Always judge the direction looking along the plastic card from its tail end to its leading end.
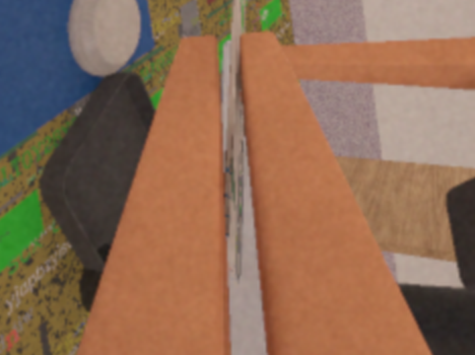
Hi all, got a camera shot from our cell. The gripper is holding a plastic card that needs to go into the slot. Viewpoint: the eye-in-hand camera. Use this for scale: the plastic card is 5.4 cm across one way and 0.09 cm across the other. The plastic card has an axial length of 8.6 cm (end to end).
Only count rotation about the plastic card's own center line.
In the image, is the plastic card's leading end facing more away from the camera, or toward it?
Away
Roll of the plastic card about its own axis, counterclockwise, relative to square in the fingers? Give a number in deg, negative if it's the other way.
-6
